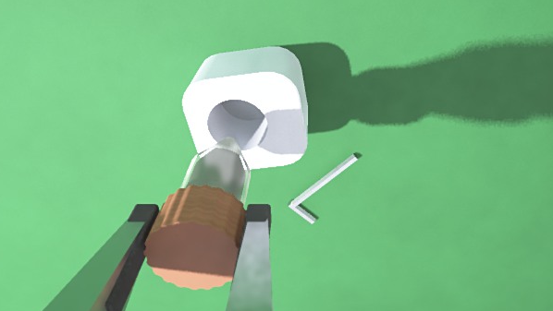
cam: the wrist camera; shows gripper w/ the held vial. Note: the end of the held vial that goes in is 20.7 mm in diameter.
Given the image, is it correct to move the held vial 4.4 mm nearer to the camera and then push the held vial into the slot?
Yes. It's already straight, so go ahead.
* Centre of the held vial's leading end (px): (229, 142)
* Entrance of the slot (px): (237, 125)
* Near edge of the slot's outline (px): (245, 100)
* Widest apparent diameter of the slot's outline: 61 px
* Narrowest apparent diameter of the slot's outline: 51 px
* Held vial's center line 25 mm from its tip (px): (216, 184)
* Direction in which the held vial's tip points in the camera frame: [0.00, -0.49, 0.87]
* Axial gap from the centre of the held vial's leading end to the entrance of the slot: 6.0 mm
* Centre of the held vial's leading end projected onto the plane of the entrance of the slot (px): (232, 134)
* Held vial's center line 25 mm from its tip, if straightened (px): (216, 184)
